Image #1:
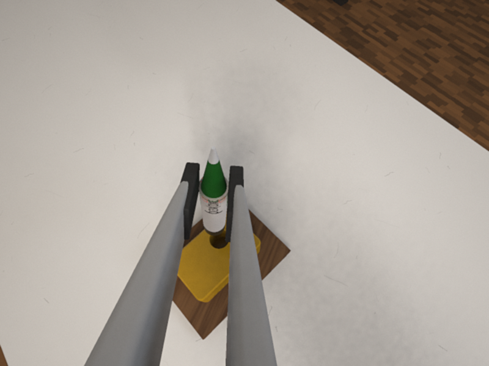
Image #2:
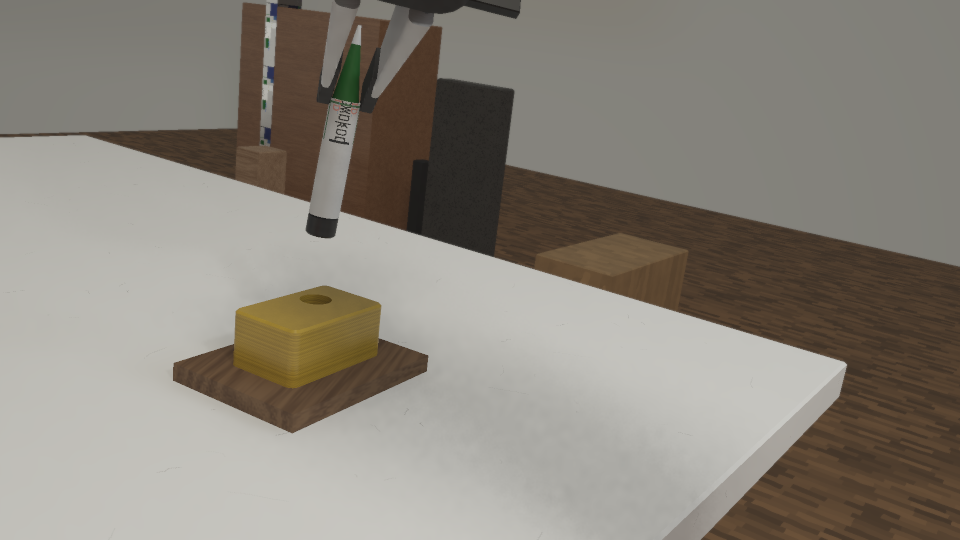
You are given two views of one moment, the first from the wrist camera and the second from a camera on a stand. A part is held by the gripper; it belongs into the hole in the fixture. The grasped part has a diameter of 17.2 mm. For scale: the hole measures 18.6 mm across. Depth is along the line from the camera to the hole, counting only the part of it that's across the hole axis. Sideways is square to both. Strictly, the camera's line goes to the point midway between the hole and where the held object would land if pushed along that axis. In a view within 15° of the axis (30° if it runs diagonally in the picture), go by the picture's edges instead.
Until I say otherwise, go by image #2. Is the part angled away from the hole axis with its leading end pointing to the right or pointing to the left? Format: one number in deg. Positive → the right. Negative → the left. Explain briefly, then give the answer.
Leading end at (320, 234)
50 mm back along its center line: (336, 148)
If it were straight, that would be at (326, 147)
The difference has a component of 10.3 px to the right
At about 1.82 px/mm, that's 10.3 / 1.82 = 5.7 mm
Its upper end leans asin(5.7 / 50) = 7° that way, so its leading end points to the left
=> -7
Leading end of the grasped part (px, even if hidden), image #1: (214, 225)
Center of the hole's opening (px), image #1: (219, 238)
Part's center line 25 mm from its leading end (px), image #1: (214, 215)
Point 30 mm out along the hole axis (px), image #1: (215, 230)
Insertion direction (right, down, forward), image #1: [0.03, 0.42, 0.91]
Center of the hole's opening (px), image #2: (315, 299)
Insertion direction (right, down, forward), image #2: [-0.12, 0.96, 0.27]
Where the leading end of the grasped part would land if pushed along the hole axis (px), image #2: (315, 298)
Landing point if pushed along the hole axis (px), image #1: (219, 237)
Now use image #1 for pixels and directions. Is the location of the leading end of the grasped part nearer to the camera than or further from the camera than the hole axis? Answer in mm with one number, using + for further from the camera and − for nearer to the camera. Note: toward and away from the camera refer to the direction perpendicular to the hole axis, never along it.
1.1
